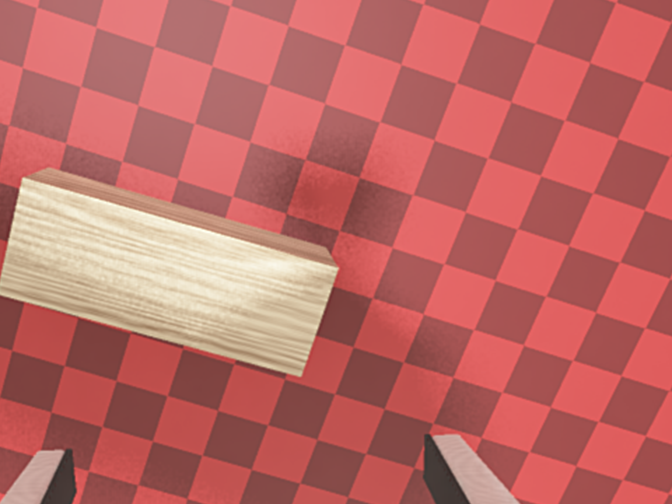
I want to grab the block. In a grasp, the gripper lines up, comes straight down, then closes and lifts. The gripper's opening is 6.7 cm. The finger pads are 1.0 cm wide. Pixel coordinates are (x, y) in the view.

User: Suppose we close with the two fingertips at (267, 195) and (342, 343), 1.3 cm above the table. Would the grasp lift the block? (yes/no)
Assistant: no
